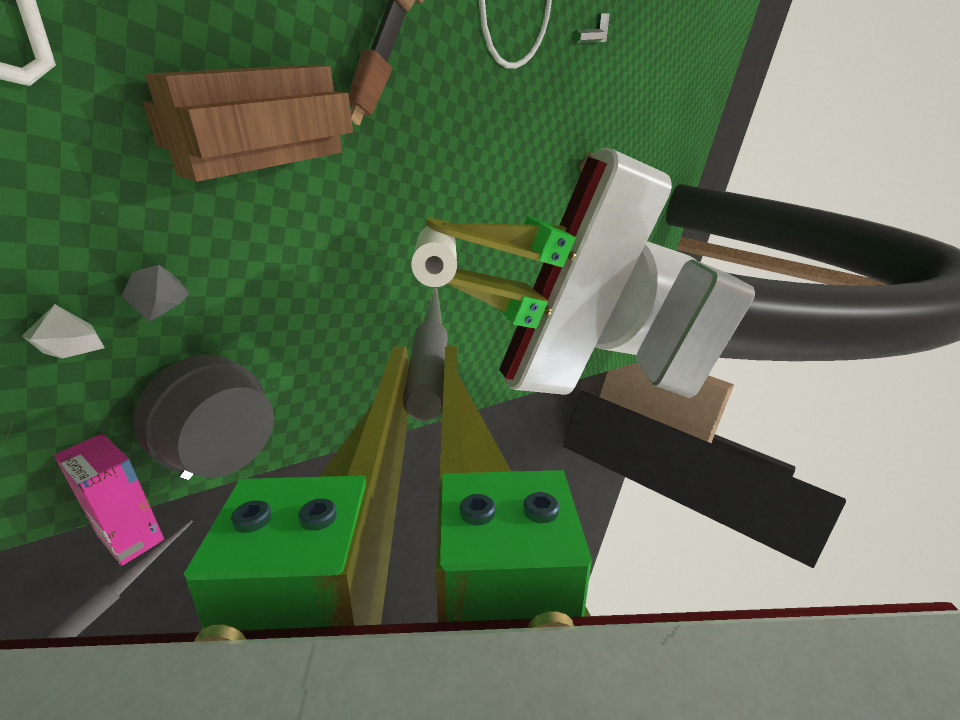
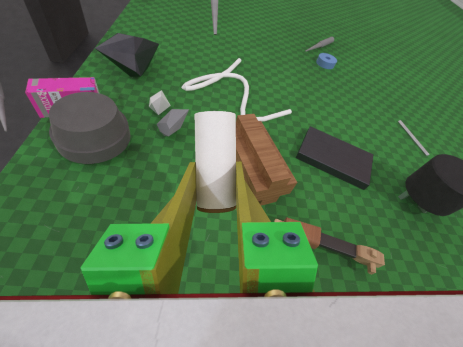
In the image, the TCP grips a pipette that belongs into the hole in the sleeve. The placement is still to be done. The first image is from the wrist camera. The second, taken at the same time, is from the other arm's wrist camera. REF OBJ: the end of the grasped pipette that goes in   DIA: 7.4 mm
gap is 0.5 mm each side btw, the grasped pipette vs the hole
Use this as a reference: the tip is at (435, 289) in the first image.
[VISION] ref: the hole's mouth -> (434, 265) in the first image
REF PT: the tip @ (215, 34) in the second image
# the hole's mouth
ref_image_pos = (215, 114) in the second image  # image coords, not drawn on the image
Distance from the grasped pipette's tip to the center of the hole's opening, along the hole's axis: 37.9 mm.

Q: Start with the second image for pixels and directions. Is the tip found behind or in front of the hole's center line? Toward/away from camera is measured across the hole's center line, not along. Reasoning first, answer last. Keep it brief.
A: The second image: tip at (215, 34), hole at (215, 114)
The first image: tip at (435, 289), hole at (434, 265)
Let g be the gap along the axis, d the offset away from the second image's camera, and s the offset to the right in the second image
s ≈ 0.7 mm
In the second image it looks 37.6 mm out along the axis: 0.99 g - 0.15 d = 37.6
In the first image it looks 1.4 mm across the axis (right is positive): -0.99 d + 0.16 s = 1.4
Solving: g = 37.8 mm, d = -1.3 mm
Final answer: in front
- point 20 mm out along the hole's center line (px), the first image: (433, 277)
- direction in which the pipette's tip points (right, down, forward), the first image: [-0.05, -0.43, 0.90]
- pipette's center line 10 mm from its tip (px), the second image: (214, 12)
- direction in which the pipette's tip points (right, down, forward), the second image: [0.02, 1.00, 0.08]
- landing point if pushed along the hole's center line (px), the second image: (216, 114)
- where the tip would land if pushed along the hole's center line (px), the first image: (437, 264)
